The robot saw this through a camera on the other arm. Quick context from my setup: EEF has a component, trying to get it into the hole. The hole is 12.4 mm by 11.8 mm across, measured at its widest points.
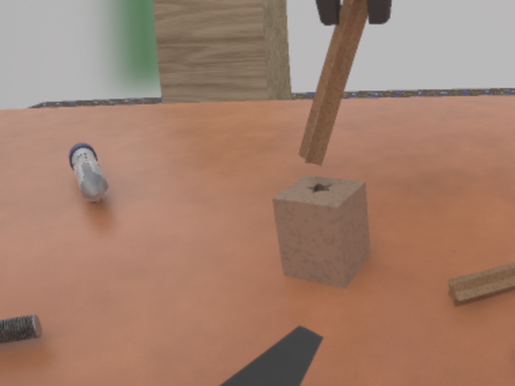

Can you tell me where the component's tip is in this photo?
[311, 159]
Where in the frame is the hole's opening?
[319, 187]
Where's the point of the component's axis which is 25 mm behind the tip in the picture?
[326, 108]
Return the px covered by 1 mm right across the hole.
2.2
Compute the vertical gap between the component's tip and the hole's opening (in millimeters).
12.7 mm
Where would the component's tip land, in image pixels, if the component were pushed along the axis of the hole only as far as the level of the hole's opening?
[314, 186]
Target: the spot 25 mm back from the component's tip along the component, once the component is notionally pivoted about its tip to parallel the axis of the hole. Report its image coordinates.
[307, 103]
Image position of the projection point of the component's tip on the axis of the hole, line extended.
[317, 160]
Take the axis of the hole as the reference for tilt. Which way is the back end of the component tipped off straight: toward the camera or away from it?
The back end is tipped toward the camera.
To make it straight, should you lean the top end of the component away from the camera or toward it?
away
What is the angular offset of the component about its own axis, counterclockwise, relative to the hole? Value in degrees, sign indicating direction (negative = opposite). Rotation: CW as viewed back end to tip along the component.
1
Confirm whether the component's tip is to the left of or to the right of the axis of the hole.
Left
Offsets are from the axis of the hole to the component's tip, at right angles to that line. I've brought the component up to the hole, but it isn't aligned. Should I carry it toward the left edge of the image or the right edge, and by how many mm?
The right edge, 2.5 mm
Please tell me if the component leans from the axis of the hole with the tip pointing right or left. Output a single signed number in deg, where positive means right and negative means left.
-18
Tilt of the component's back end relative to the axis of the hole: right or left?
Right
